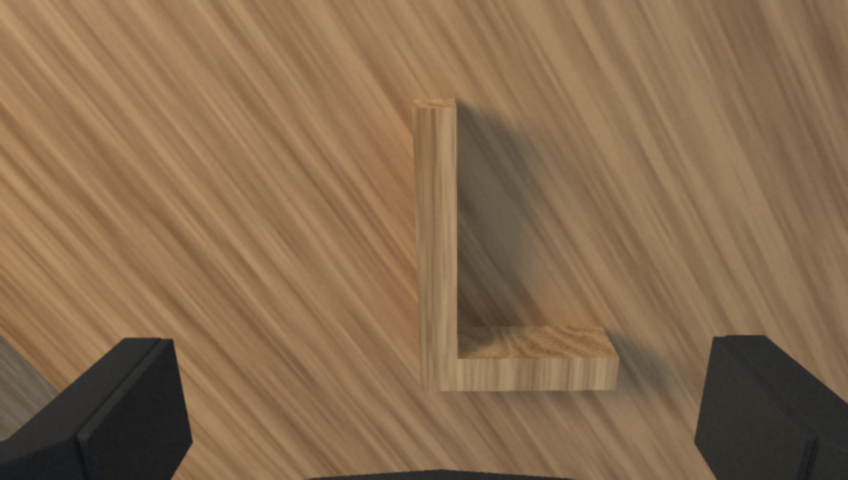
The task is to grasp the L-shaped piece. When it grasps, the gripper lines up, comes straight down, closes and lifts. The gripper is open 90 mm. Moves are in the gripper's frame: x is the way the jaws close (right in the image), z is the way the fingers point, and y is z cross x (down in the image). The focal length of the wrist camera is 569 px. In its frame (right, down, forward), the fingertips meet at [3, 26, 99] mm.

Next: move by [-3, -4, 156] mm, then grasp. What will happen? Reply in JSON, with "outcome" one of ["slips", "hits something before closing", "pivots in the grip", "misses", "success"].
{"outcome": "success"}
